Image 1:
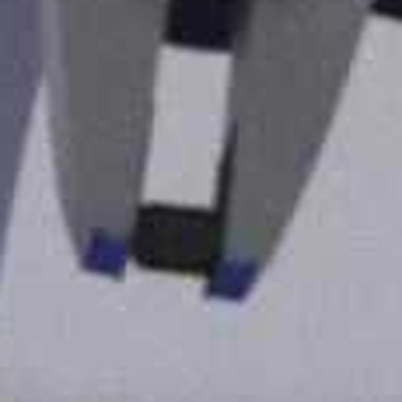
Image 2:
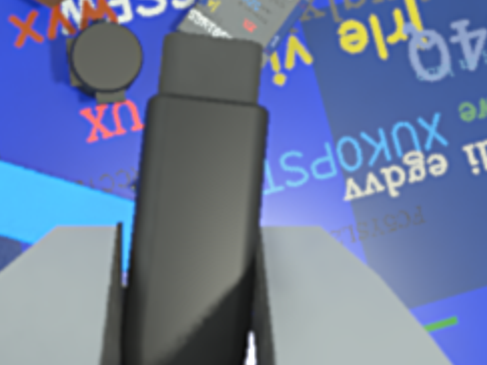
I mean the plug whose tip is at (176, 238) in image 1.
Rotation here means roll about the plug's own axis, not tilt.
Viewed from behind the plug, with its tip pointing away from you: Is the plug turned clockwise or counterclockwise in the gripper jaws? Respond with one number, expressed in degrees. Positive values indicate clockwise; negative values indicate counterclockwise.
4.8
